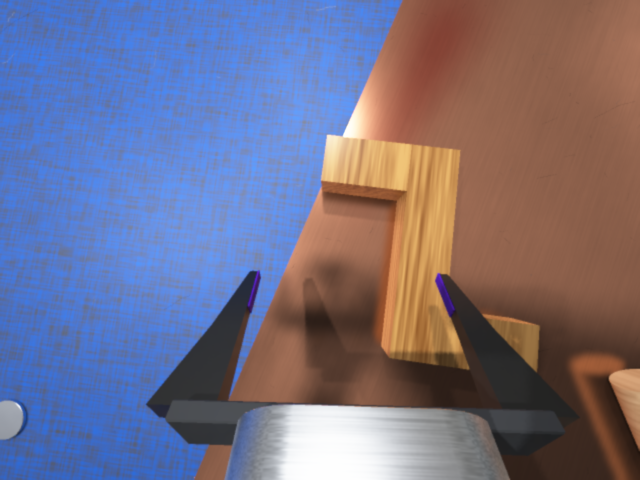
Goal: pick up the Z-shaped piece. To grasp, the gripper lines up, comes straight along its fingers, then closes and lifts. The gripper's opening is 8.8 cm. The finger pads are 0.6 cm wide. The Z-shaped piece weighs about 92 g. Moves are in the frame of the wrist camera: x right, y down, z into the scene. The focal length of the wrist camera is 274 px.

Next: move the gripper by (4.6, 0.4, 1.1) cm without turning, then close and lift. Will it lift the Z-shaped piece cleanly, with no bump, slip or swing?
No

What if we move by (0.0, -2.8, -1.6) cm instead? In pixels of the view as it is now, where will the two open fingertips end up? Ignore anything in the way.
(252, 214) and (452, 216)

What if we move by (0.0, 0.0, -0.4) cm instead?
(258, 274) and (439, 277)

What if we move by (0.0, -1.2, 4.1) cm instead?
(274, 247) and (409, 249)
